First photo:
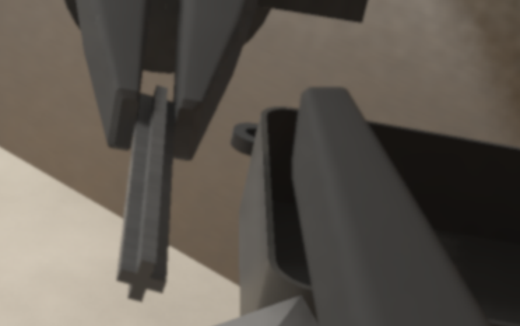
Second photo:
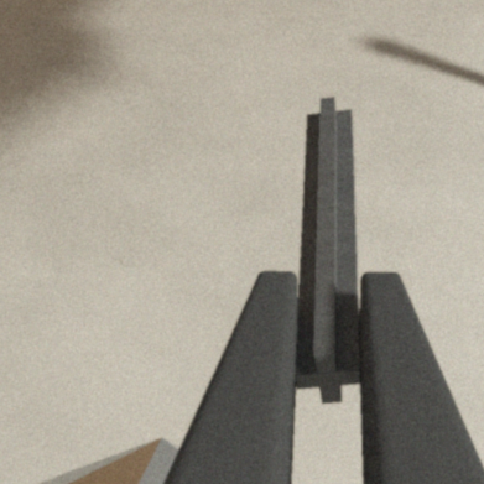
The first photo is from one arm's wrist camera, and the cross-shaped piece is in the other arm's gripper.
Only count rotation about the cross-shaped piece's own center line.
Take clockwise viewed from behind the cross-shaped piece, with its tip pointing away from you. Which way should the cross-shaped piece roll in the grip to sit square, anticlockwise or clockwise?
clockwise

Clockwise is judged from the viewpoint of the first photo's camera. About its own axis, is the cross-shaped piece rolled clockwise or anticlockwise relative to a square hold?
clockwise
